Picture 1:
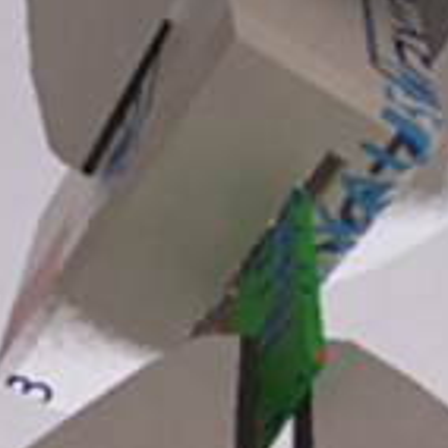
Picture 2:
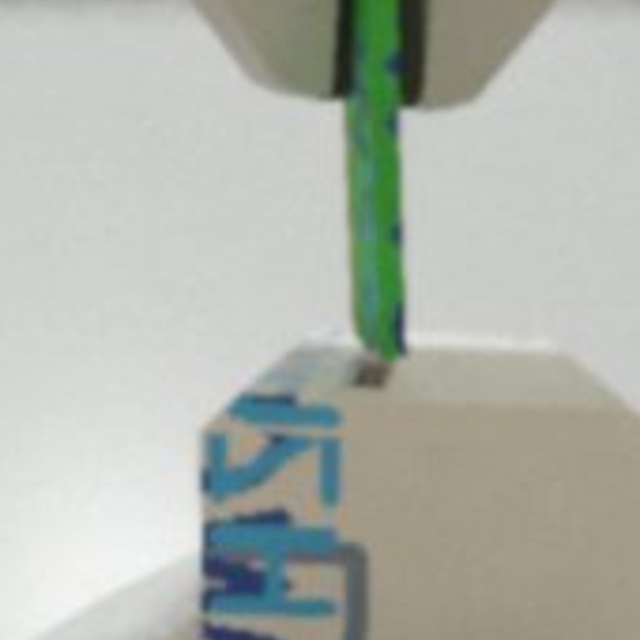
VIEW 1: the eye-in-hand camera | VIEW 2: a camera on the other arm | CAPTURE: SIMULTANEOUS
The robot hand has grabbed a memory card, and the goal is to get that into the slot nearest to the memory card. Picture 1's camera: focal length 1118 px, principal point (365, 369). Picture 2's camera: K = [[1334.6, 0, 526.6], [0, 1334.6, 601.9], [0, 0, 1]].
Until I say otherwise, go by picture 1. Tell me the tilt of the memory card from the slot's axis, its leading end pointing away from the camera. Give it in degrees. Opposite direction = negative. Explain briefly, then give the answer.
Leading end at (262, 259)
30 mm back along its center line: (269, 421)
If it were straight, that would be at (257, 415)
The difference has a component of 6.0 px further from the camera
At about 6.58 px/mm, that's 6.0 / 6.58 = 0.9 mm
Its tail end leans asin(0.9 / 30) = 2° that way, so its leading end points nearer to the camera
=> -2

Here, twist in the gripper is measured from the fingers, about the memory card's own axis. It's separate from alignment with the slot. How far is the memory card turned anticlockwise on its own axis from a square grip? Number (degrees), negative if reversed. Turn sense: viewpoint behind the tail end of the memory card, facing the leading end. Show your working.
Across its leading end, its midline runs from (254, 257) to (269, 262)
Square in the fingers, that would run from (254, 259) to (270, 259)
So it's rolled about 23° clockwise
=> -23

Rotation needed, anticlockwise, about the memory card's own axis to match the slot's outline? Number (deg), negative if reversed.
-8

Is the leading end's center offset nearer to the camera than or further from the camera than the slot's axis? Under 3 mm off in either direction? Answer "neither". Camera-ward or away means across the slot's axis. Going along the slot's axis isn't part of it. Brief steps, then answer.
Picture 1: leading end at (262, 259), slot at (283, 228)
Picture 2: leading end at (377, 346), slot at (371, 370)
Let g be the gap along the axis, d the offset away from picture 1's camera, and s the offset to the right in picture 1
s ≈ -2.7 mm
In picture 1 it looks 4.1 mm out along the axis: 0.55 g + 0.83 d + 0.01 s = 4.1
In picture 2 it looks 2.0 mm out along the axis: 1.0 g + 0.08 d - 0.05 s = 2.0
Solving: g = 1.5 mm, d = 3.9 mm
=> further

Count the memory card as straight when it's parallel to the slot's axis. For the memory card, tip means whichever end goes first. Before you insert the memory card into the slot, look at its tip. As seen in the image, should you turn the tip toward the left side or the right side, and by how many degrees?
The right side, 3 degrees

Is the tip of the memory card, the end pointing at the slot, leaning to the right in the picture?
No

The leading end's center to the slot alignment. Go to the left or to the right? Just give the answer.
right

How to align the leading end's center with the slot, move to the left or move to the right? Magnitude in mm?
2.7 mm right
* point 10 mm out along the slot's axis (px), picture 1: (283, 273)
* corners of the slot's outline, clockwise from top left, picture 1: (328, 154), (345, 164), (243, 295), (226, 287)
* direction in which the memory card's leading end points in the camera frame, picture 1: [-0.10, -0.67, 0.73]
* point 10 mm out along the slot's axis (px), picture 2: (373, 241)
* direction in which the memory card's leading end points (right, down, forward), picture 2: [0.01, 0.96, 0.26]
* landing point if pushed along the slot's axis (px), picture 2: (376, 365)
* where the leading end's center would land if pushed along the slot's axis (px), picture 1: (262, 252)
